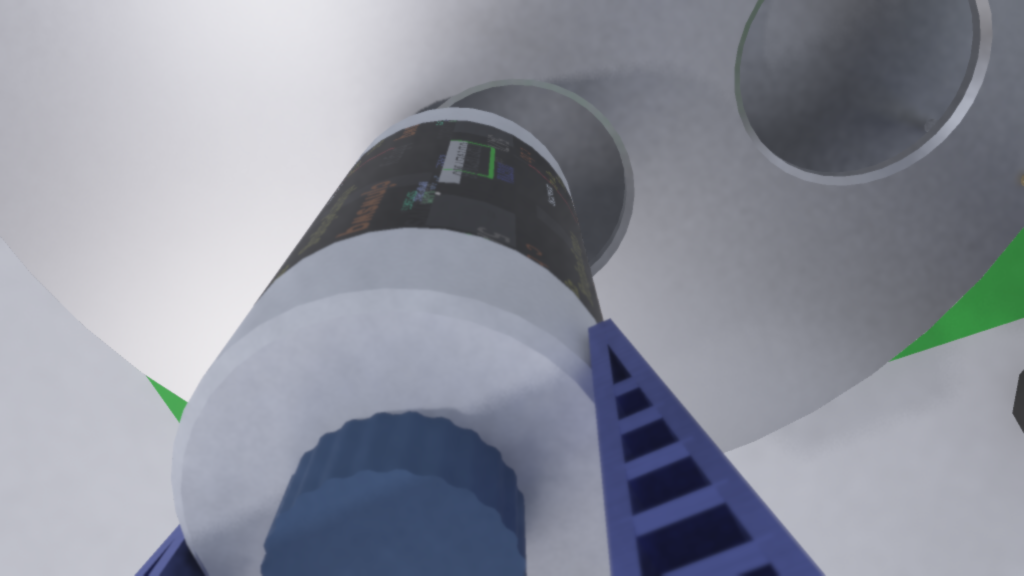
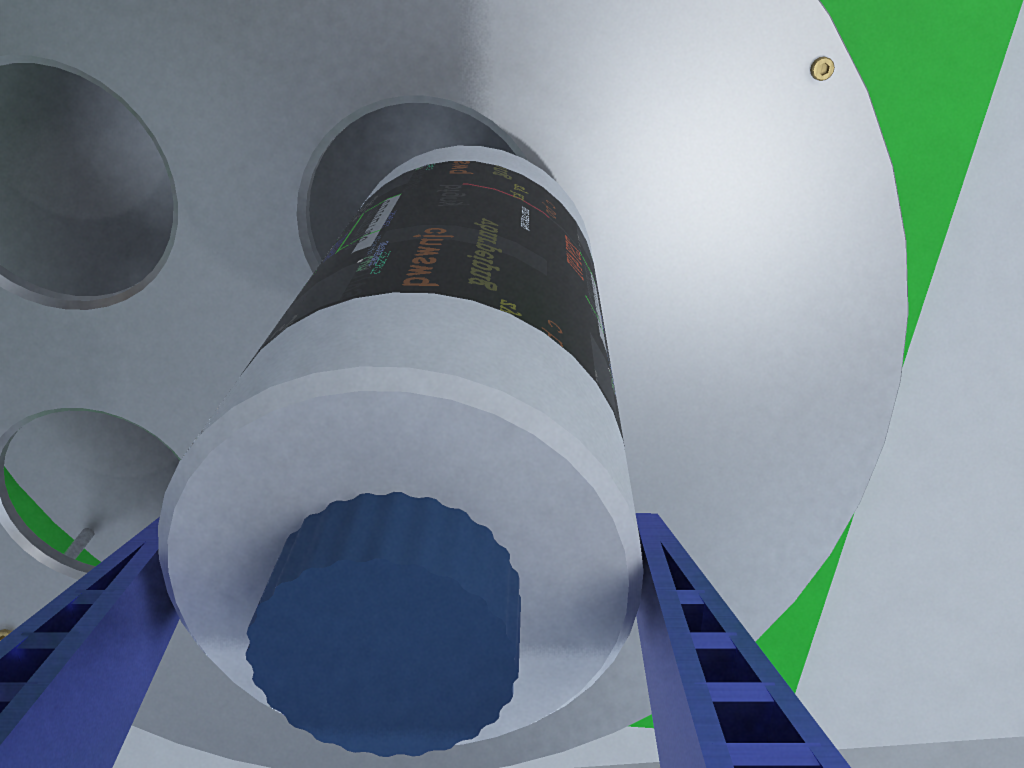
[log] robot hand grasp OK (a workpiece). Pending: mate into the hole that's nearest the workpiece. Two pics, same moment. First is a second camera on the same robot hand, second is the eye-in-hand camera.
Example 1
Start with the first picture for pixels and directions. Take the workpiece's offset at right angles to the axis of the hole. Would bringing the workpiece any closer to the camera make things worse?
No
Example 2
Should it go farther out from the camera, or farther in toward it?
Farther in toward the camera, 2.4 mm.
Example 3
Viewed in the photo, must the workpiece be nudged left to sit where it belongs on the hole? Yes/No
No
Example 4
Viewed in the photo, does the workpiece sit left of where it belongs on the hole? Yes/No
Yes
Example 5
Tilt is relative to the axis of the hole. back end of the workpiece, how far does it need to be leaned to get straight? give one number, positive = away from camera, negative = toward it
+3°
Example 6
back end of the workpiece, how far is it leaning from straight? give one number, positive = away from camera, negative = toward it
-3°
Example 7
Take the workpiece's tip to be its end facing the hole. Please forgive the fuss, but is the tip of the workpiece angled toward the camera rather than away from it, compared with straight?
No
